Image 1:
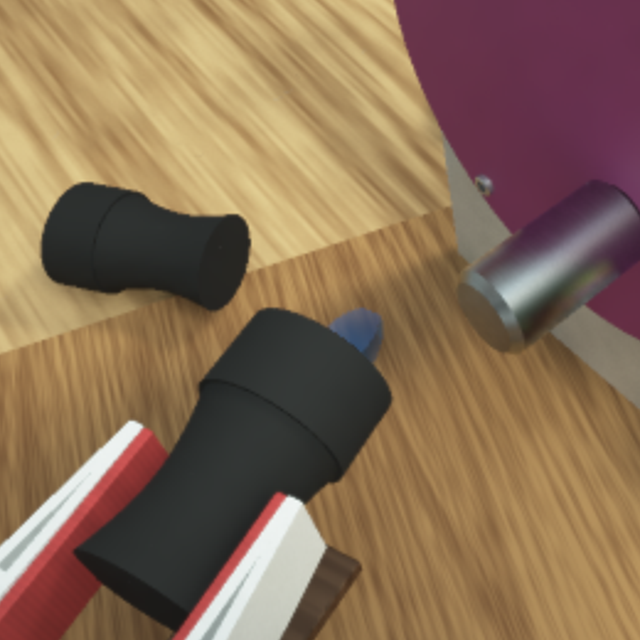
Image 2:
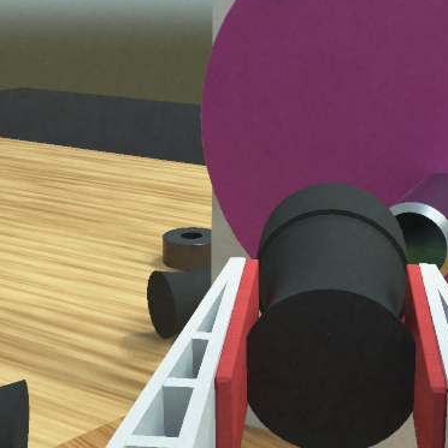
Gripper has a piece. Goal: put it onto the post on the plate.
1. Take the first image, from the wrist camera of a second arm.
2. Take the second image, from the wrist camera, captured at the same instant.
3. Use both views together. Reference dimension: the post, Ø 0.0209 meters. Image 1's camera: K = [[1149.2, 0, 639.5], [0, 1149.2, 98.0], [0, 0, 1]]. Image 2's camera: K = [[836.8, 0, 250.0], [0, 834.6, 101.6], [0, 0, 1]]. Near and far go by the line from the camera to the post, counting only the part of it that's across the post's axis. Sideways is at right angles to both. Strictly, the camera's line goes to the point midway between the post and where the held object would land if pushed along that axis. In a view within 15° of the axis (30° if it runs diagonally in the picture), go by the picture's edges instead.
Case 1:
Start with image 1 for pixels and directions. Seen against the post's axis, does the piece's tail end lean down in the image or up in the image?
down

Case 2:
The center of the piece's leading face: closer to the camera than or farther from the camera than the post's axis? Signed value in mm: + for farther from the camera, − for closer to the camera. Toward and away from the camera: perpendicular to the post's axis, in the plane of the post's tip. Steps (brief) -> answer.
Image 1: leading end at (323, 360), post at (483, 318)
Image 2: leading end at (332, 251), post at (412, 245)
Let g be the gap along the axis, d the offset away from image 1's camera, and s the offset downward in image 1
s ≈ -11.7 mm
In image 1 it looks 28.7 mm out along the axis: 0.94 g + 0.34 d + 0.01 s = 28.7
In image 2 it looks 12.4 mm out along the axis: 0.38 g + 0.92 d - 0.04 s = 12.4
Solving: g = 30.5 mm, d = 0.4 mm
Final answer: 0.4

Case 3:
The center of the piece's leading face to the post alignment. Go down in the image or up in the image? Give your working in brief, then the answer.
Leading end at (323, 360), post at (483, 318)
Gap along the axis ≈ 30.5 mm
Pushed straight on, it lands at (449, 271)
Its miss has a component of 57.4 px up in the image
Scale that way ≈ 4.91 px/mm
Offset = 57.4 / 4.91 = 11.7 mm
Final answer: down

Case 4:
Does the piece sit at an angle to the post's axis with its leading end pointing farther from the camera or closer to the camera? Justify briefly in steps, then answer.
If it were straight, the piece would be seen about 77° from end-on
It's seen about 70° from end-on
Its tail end leans 77 - 70 = 7° closer to the camera, so its leading end points farther from the camera
Final answer: farther

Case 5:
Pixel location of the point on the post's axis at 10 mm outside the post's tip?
(444, 347)

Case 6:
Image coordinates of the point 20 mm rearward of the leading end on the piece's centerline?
(257, 449)

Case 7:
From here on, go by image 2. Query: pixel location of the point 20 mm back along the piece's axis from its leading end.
(331, 292)

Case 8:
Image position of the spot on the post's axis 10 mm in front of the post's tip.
(401, 258)

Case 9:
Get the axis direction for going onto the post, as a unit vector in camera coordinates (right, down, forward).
[0.43, -0.13, 0.89]

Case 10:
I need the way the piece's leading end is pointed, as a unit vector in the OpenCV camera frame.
[0.10, -0.22, 0.97]

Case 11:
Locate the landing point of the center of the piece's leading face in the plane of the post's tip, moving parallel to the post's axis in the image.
(374, 215)

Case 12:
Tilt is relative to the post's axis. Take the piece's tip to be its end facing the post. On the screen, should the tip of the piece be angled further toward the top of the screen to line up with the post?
No

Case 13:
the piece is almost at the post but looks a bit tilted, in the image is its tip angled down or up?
its tip is angled up.
